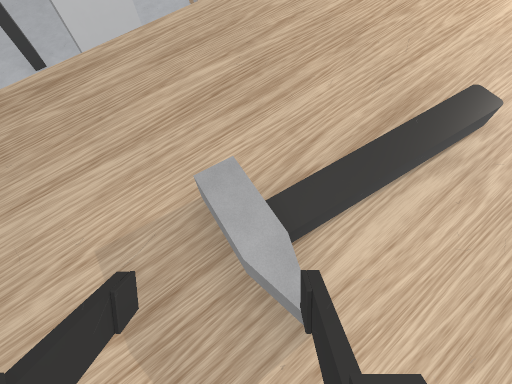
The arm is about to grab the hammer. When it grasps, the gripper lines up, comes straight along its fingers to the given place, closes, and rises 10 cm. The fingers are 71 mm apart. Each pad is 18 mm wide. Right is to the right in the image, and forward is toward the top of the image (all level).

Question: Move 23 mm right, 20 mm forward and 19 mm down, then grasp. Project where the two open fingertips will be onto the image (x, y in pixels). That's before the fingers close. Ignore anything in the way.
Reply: [202, 257] and [339, 256]

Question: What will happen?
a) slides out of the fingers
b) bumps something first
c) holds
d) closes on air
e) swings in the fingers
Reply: c

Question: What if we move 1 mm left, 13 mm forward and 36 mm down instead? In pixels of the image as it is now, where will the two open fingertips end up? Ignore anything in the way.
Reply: [164, 278] and [290, 277]

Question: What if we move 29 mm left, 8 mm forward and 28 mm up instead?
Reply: [38, 251] and [227, 250]

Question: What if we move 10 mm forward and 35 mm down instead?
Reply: [164, 285] and [293, 284]
